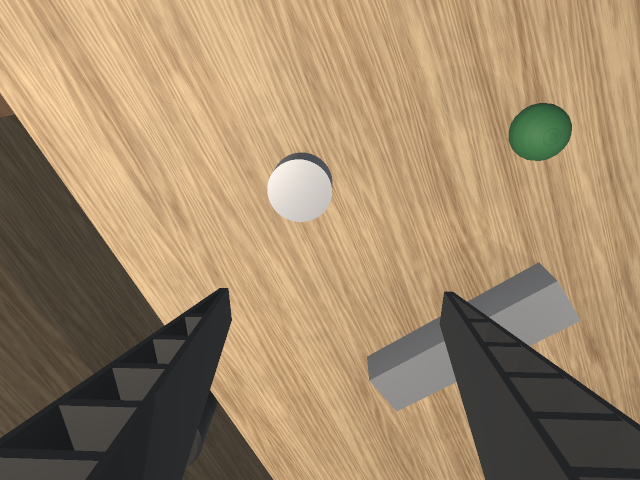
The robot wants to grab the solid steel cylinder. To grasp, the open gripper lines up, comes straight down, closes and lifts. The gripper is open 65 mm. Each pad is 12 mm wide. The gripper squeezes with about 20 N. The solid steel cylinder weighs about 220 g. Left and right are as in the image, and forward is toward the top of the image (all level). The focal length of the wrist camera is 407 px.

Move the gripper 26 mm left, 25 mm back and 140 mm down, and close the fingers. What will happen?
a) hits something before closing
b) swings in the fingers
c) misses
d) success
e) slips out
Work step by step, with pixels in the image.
Open fingertips: (246, 218) and (346, 219)
Their height above the table: 26 mm
Way in: clear.
Between the pads: nothing. They close 5 mm short of it.
Answer: c
